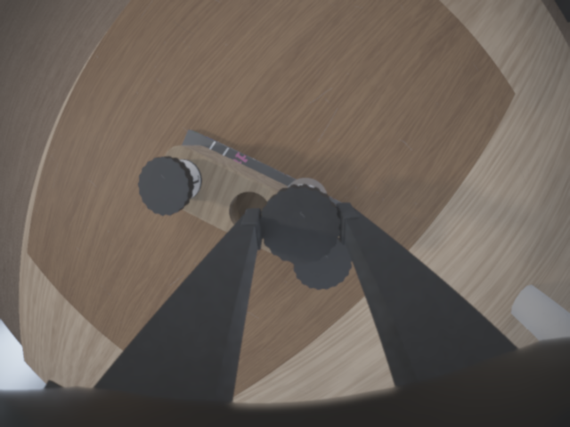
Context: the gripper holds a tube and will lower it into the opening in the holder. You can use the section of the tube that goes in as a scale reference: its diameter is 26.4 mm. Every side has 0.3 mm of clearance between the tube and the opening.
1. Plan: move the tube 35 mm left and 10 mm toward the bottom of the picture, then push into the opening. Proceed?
Not yet. Swing the tube's rear end 7° right, pivoting on its tip. Then make that move, and push it straight in.

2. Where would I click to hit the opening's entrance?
x=249, y=212

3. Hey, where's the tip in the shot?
x=305, y=199

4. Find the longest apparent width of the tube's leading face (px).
39 px

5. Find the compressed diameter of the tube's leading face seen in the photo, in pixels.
38 px

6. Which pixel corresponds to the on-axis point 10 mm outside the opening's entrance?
x=246, y=216

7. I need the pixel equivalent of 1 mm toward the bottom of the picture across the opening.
1.5

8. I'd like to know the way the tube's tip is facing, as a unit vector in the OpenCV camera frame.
[0.14, -0.25, 0.96]

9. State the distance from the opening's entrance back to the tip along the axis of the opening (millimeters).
4 mm

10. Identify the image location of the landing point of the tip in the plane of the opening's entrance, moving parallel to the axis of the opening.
x=305, y=197
